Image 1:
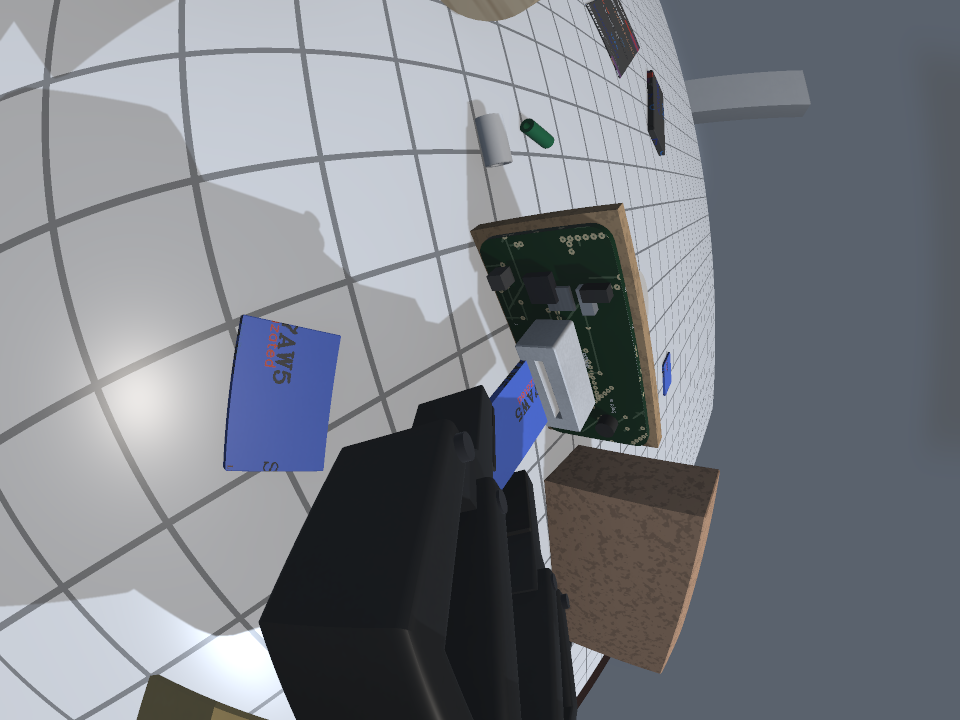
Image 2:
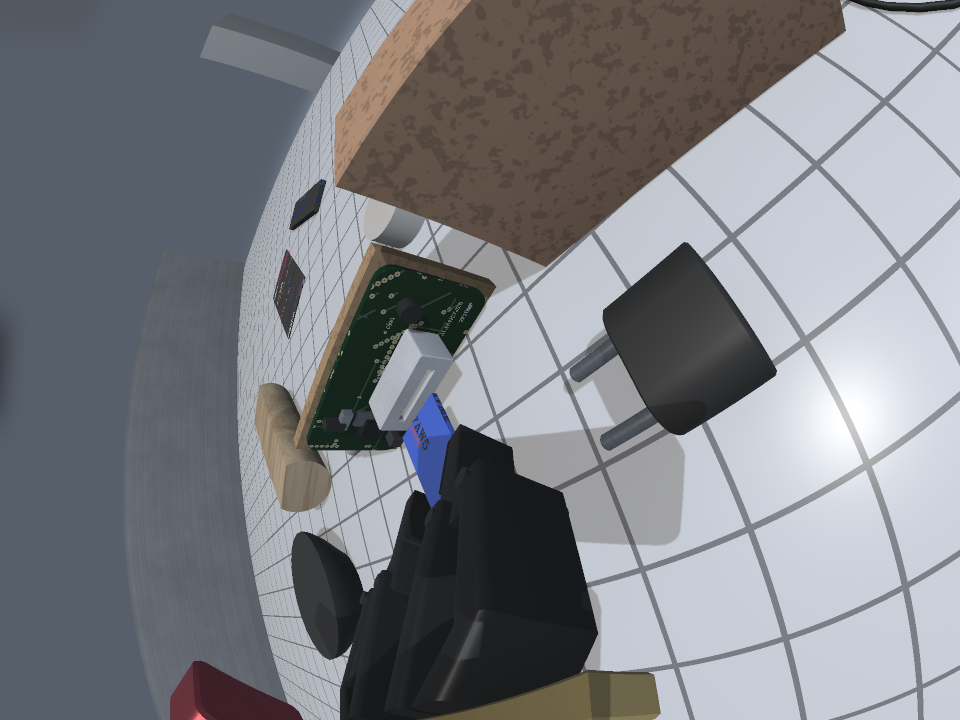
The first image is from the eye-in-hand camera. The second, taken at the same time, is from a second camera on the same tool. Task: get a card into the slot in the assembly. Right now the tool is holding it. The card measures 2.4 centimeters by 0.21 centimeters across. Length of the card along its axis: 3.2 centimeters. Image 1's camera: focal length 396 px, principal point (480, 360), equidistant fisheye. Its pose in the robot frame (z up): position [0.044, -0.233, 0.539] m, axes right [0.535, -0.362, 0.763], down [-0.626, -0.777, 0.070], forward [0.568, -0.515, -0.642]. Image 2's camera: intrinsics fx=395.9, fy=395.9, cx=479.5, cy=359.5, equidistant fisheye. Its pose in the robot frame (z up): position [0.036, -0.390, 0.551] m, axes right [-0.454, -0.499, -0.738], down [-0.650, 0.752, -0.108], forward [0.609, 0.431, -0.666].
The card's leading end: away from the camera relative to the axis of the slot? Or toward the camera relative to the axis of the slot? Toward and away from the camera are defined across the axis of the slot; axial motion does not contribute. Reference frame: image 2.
away

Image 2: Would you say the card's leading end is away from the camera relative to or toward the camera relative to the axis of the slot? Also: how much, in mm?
away, 4.0 mm

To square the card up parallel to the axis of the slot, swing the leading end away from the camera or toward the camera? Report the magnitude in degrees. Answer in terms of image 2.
away, 1°

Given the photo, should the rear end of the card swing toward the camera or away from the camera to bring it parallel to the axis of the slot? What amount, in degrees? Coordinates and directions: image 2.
toward, 1°

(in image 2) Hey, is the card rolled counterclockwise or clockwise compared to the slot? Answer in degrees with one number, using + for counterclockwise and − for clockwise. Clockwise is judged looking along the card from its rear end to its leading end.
1

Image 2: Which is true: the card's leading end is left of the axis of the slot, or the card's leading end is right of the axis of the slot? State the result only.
left

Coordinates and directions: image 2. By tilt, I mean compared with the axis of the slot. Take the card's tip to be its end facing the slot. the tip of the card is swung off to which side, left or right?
right

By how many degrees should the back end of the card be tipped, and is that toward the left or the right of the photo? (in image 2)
3°, toward the right.
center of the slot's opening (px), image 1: (549, 391)
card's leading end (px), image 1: (535, 391)
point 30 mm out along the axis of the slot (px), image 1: (501, 464)
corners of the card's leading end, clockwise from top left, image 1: (520, 359), (526, 360), (548, 420), (542, 419)
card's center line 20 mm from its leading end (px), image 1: (501, 437)
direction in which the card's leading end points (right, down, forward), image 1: [0.54, -0.59, 0.60]
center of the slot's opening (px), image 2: (415, 397)
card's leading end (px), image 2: (418, 416)
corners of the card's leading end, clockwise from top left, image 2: (431, 392), (436, 392), (407, 437), (402, 437)
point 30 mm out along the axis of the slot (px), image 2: (451, 467)
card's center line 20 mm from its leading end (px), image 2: (439, 464)
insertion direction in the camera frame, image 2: [-0.45, -0.65, 0.61]
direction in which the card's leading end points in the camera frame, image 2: [-0.41, -0.69, 0.60]
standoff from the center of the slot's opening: 4.9 mm
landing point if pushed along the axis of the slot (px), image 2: (413, 405)
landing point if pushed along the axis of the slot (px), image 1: (542, 381)
